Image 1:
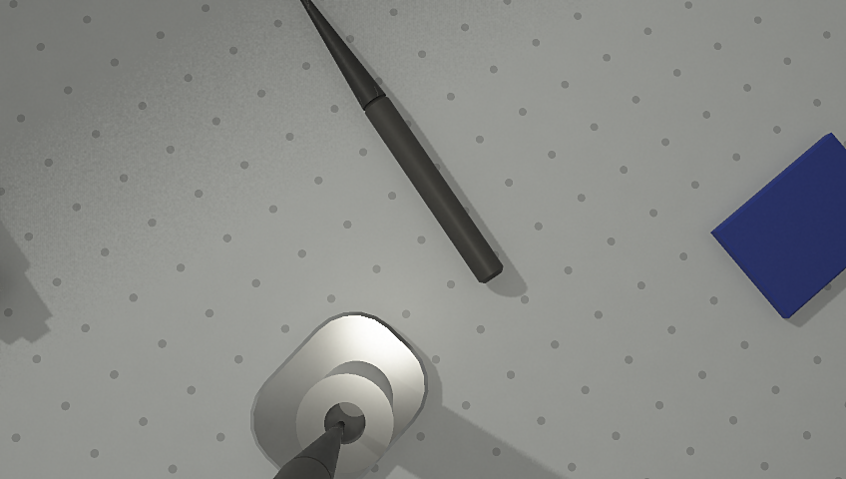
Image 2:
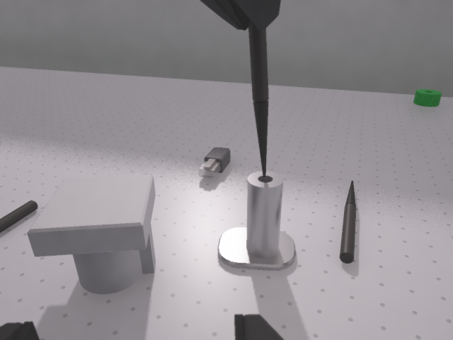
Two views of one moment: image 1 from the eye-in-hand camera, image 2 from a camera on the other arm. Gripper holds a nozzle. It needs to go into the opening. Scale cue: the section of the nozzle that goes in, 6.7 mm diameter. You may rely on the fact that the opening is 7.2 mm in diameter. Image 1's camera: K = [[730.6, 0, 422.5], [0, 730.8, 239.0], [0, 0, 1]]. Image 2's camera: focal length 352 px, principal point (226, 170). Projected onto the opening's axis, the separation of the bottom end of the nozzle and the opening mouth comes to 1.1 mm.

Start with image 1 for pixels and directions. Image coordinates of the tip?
(341, 424)

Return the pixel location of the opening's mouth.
(344, 423)

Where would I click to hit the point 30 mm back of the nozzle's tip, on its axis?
(312, 470)

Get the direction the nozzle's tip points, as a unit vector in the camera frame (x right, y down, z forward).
[0.01, 0.05, 1.00]

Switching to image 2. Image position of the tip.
(264, 176)

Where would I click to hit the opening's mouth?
(265, 178)

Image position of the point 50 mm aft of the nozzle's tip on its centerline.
(259, 68)

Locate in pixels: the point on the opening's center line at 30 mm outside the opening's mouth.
(267, 117)

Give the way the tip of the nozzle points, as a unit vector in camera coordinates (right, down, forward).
[0.09, 0.90, 0.43]

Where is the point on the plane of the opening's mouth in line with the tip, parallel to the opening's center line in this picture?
(264, 178)

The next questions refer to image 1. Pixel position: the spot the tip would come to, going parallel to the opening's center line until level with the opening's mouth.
(341, 423)

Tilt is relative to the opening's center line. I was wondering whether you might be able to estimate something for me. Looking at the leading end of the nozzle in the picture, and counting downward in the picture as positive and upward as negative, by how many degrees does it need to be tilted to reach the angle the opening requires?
+3.2°

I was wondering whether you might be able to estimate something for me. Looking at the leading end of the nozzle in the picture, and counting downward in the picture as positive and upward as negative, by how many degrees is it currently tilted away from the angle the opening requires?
-3.2°

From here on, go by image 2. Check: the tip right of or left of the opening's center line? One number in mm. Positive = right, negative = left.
0
